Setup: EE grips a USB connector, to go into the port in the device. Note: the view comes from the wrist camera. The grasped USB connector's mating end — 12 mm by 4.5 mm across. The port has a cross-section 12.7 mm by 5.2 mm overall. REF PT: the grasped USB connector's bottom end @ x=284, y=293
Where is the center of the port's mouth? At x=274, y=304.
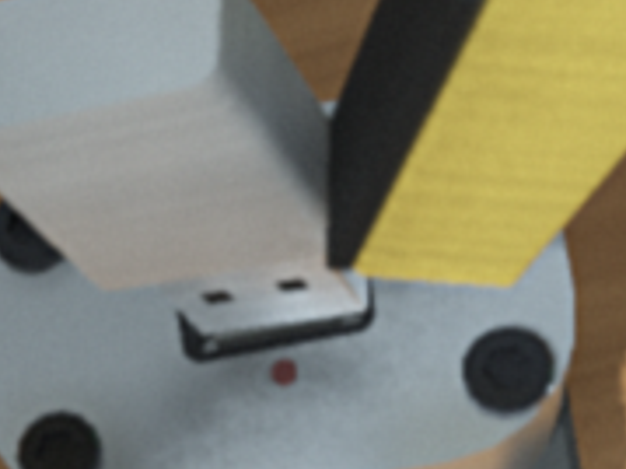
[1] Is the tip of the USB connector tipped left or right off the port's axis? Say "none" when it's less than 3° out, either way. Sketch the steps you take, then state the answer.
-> Tip at x=284, y=293
30 mm back along its center line: x=102, y=80
If it were straight, that would be at x=243, y=96
The difference has a component of 135.1 px left
At about 18.36 px/mm, that's 135.1 / 18.36 = 7.4 mm
Its rear end leans asin(7.4 / 30) = 14° that way, so its tip points right
Answer: right

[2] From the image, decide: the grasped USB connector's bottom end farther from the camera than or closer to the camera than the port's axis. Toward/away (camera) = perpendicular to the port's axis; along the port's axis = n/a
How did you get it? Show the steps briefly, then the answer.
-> Tip at x=284, y=293, port at x=274, y=304
Gap along the axis ≈ 8.8 mm
Pushed straight in, it lands at x=293, y=336
Its miss has a component of 36.0 px closer to the camera
Scale that way ≈ 12.84 px/mm
Offset = 36.0 / 12.84 = 2.8 mm
Answer: closer

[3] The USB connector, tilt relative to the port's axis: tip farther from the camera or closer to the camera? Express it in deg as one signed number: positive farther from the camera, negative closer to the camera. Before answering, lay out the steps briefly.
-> Tip at x=284, y=293
30 mm back along its center line: x=102, y=80
If it were straight, that would be at x=243, y=96
The difference has a component of 63.8 px farther from the camera
At about 16.81 px/mm, that's 63.8 / 16.81 = 3.8 mm
Its rear end leans asin(3.8 / 30) = 7° that way, so its tip points closer to the camera
Answer: -7

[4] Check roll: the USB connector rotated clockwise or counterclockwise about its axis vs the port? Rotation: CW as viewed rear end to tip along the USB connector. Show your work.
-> Across its tip, its midline runs from x=204, y=306 to x=368, y=280
Matched to the port, that would run from x=204, y=318 to x=367, y=267
So it's rolled about 9° clockwise
Answer: clockwise
